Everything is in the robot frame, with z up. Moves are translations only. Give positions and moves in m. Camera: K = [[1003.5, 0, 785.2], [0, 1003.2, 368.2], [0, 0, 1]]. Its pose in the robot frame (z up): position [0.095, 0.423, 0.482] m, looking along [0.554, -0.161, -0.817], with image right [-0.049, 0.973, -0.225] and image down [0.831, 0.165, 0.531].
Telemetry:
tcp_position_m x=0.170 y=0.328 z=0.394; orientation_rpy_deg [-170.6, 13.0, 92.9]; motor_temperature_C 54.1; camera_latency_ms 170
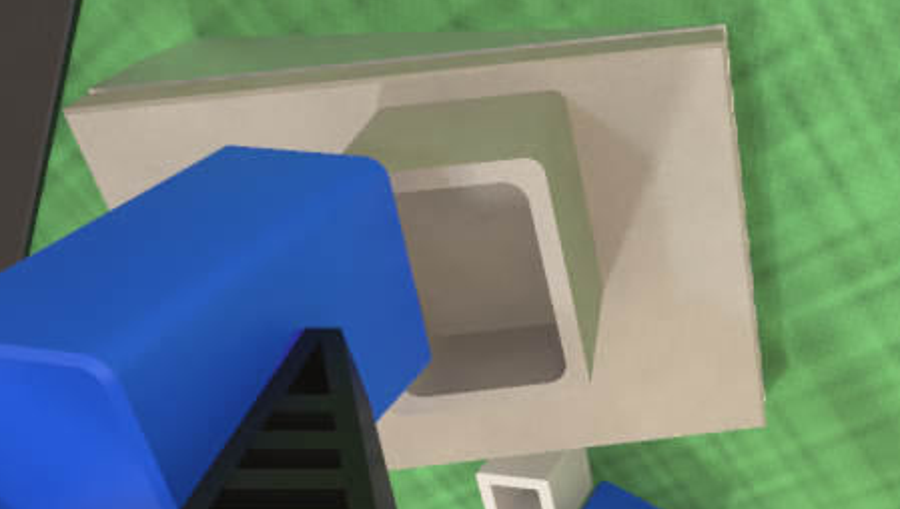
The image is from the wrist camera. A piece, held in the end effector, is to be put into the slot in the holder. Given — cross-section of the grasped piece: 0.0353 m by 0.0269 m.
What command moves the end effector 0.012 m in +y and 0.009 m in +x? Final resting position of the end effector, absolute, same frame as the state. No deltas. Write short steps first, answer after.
Now at x=0.170 y=0.328 z=0.394
Move by x=0.009 y=0.012 z=0.000
x: 0.170 + 0.009 = 0.179
y: 0.328 + 0.012 = 0.340
z: 0.394 + 0.000 = 0.394
=> x=0.179 y=0.340 z=0.394

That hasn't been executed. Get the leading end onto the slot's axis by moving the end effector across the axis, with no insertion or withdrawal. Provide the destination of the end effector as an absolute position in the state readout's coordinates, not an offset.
x=0.179 y=0.344 z=0.389
